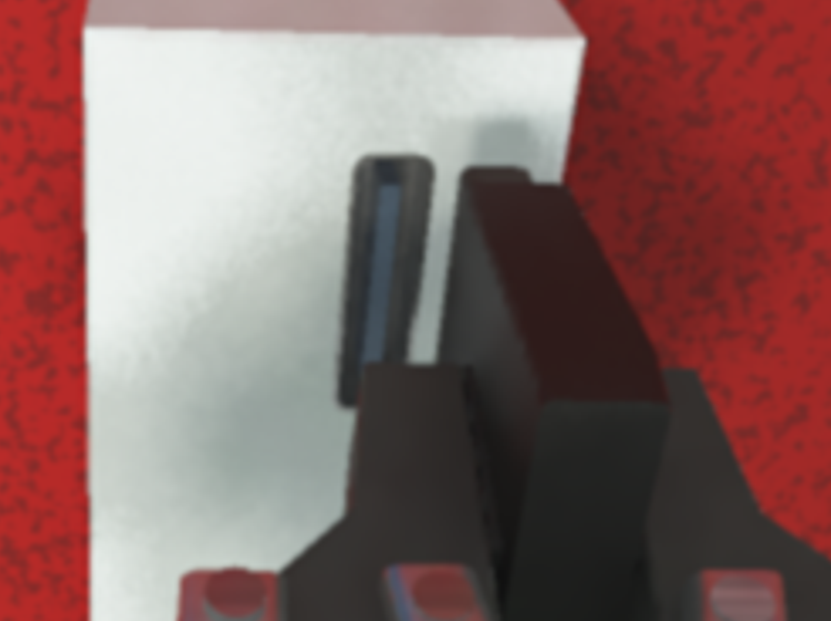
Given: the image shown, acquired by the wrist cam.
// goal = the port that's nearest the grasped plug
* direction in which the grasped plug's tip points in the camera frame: [0.00, -0.55, 0.83]
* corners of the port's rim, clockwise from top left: [358, 158], [431, 159], [401, 409], [335, 408]
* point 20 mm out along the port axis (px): [403, 383]

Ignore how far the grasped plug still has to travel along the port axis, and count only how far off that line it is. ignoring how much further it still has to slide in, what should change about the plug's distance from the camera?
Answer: make it farther
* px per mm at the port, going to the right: 9.3
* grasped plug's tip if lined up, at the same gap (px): [393, 341]
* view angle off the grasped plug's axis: 29 degrees

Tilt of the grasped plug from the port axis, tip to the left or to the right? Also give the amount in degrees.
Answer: 0 degrees
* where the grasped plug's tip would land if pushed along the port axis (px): [458, 253]
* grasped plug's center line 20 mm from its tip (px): [511, 406]

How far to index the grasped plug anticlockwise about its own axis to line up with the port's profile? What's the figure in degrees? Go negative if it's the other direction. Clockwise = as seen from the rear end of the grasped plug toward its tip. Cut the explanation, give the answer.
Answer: 0
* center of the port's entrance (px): [381, 290]
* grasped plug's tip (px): [475, 303]
